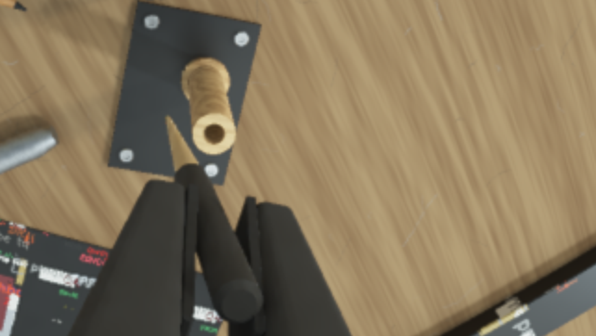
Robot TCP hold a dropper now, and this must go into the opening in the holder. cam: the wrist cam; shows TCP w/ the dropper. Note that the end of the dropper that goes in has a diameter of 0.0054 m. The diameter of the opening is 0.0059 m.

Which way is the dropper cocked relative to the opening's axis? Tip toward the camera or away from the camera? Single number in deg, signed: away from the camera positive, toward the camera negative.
4

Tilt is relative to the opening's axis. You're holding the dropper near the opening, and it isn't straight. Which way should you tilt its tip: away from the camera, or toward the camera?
toward

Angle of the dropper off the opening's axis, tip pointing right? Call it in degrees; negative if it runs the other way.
-6

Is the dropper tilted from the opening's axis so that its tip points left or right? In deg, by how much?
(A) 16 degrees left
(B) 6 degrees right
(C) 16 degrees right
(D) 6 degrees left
D

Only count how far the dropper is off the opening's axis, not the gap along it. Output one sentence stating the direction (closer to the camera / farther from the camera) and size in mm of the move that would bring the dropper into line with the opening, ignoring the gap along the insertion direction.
Move it 8.8 mm farther from the camera.
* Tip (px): (167, 118)
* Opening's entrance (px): (214, 134)
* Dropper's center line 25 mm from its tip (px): (178, 146)
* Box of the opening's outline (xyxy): [203, 123, 225, 144]
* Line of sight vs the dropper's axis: 15 degrees
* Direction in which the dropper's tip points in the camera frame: [-0.16, -0.35, 0.92]
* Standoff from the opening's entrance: 8.9 mm
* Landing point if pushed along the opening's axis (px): (167, 106)
